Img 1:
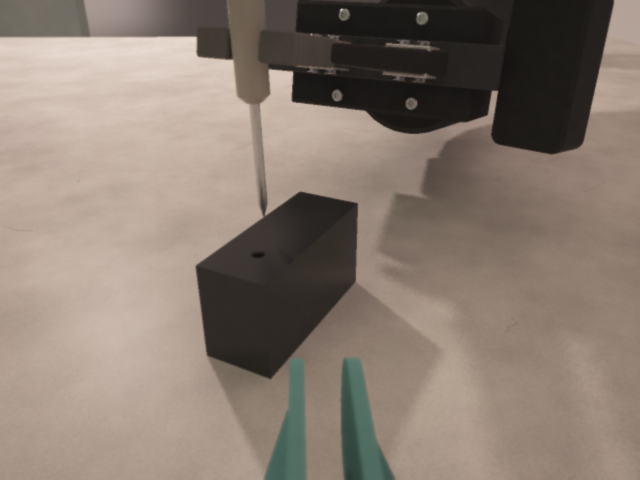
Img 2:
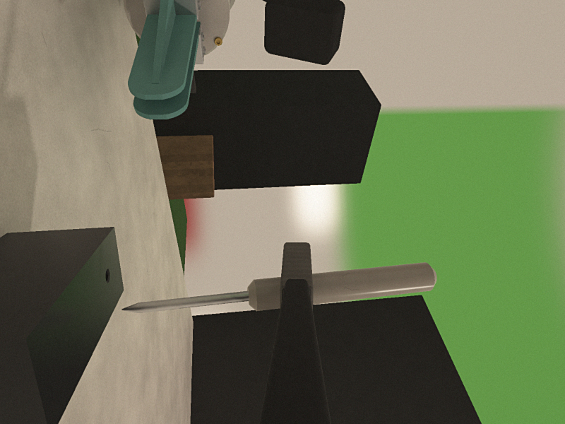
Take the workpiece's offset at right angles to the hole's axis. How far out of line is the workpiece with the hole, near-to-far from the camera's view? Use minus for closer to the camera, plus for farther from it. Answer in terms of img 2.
-8.0 mm
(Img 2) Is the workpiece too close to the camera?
Yes.
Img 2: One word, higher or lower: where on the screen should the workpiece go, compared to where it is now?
higher
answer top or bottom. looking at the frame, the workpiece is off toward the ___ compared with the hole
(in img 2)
bottom
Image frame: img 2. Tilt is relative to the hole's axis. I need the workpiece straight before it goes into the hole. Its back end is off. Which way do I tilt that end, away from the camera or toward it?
Toward the camera.
